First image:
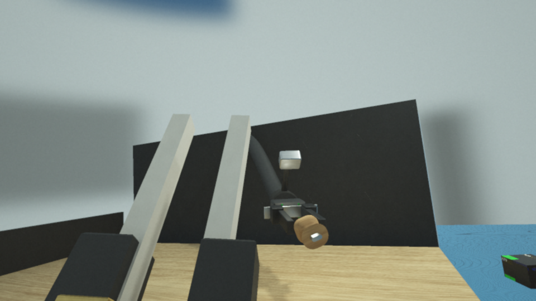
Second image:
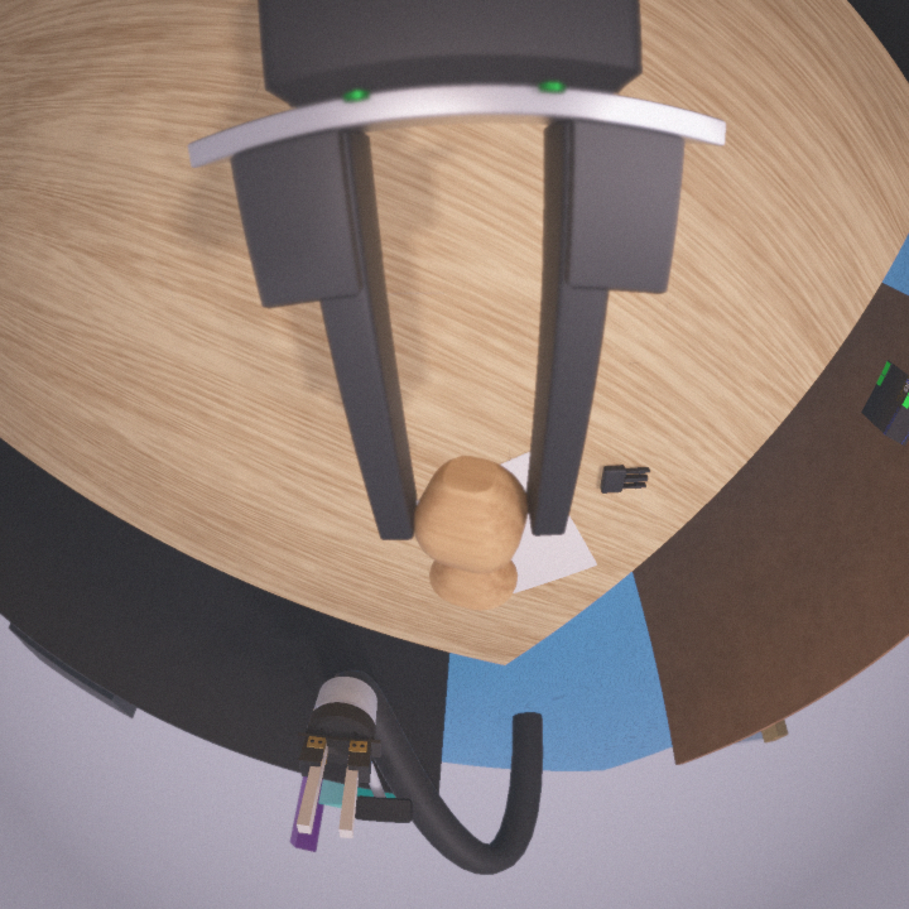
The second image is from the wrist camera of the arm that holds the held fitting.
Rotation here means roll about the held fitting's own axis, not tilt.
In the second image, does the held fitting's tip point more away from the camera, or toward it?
Away
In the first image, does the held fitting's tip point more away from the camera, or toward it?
Toward
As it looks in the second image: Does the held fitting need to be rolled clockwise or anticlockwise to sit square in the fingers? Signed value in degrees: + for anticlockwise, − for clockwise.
19.8
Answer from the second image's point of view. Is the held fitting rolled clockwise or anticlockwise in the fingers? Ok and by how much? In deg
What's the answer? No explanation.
Clockwise, 19.8°
